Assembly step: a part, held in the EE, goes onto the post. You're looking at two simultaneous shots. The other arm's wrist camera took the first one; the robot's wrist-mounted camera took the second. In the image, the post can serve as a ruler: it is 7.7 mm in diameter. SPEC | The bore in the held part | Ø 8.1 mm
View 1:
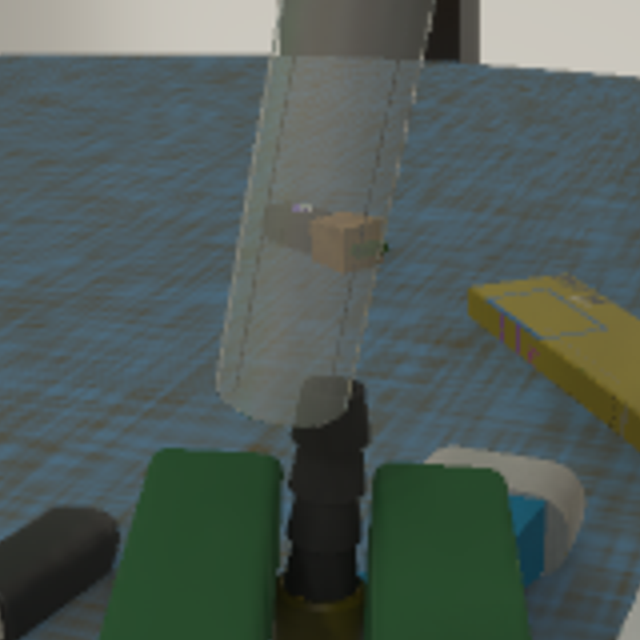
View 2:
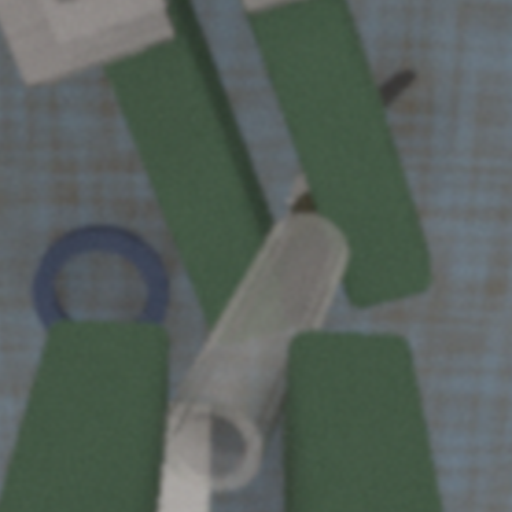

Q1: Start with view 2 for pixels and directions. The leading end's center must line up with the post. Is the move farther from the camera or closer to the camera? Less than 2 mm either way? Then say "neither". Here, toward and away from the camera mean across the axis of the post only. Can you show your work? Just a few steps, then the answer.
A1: View 2: leading end at (308, 250), post at (303, 310)
View 1: leading end at (281, 395), post at (333, 387)
Let g be the gap along the axis, d the offset away from view 2's camera, and s the offset to the right in view 2
s ≈ -0.5 mm
In view 2 it looks -8.6 mm out along the axis: 0.45 g + 0.89 d = -8.6
In view 1 it looks -0.9 mm out along the axis: 0.92 g + 0.36 d + 0.17 s = -0.9
Solving: g = 3.6 mm, d = -11.5 mm
Answer: Farther
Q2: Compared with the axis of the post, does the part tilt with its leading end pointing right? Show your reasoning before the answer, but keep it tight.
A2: Leading end at (308, 250)
50 mm back along its center line: (219, 426)
If it were straight, that would be at (282, 436)
The difference has a component of 64.4 px left
At about 9.22 px/mm, that's 64.4 / 9.22 = 7.0 mm
Its back end leans asin(7.0 / 50) = 8° that way, so its leading end points right
Answer: Yes
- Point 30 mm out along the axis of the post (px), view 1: (353, 72)
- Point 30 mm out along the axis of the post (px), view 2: (289, 414)
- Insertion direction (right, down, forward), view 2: [0.12, -0.55, 0.83]
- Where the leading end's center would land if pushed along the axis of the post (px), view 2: (309, 240)
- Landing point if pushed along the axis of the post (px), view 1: (279, 433)
